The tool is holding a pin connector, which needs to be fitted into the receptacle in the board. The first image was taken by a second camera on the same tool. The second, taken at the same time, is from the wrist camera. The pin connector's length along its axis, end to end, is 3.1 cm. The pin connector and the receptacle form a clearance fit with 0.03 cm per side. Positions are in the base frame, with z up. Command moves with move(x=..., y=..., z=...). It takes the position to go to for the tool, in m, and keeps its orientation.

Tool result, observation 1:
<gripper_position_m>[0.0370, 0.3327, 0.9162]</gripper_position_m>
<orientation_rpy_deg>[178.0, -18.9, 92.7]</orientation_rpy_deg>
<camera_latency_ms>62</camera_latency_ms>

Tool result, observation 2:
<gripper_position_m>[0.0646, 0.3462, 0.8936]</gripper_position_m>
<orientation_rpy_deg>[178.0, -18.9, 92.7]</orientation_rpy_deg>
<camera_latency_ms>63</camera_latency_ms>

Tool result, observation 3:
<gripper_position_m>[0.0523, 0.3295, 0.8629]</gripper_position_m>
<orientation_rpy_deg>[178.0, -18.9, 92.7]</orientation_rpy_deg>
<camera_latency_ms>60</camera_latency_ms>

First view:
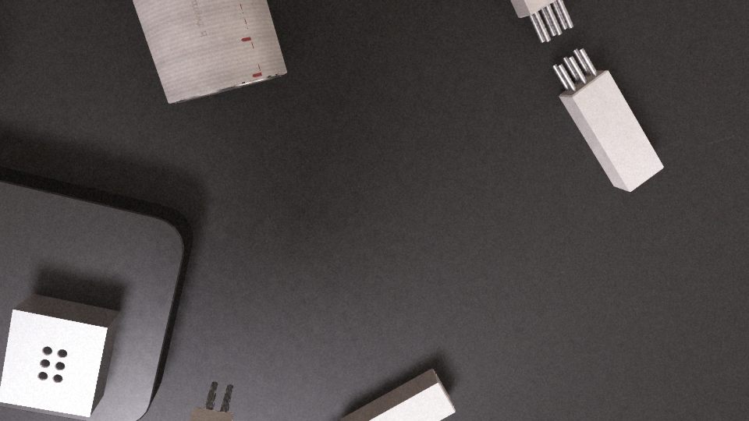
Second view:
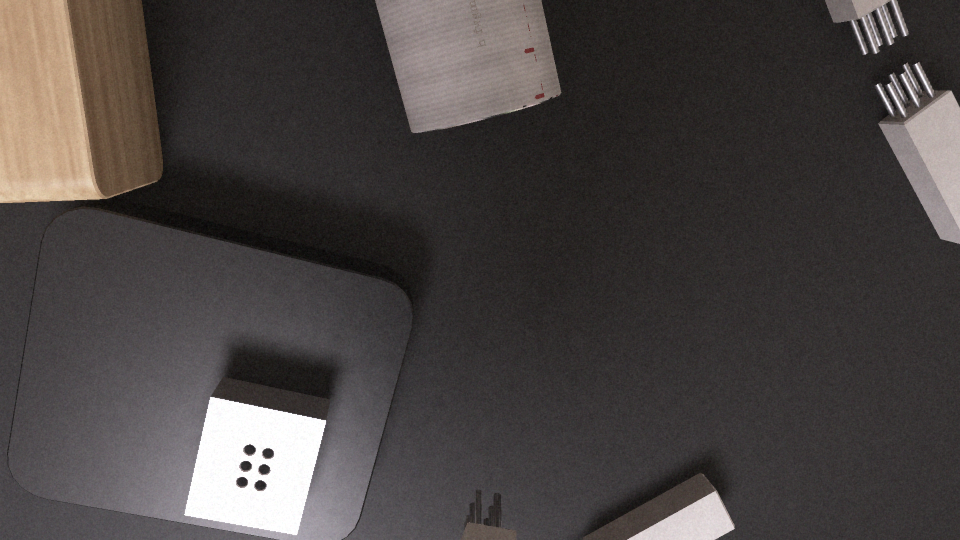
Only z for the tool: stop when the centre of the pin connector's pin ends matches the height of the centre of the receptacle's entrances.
move(x=0.0523, y=0.3295, z=0.8529)

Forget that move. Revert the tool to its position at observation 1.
move(x=0.0370, y=0.3327, z=0.9162)
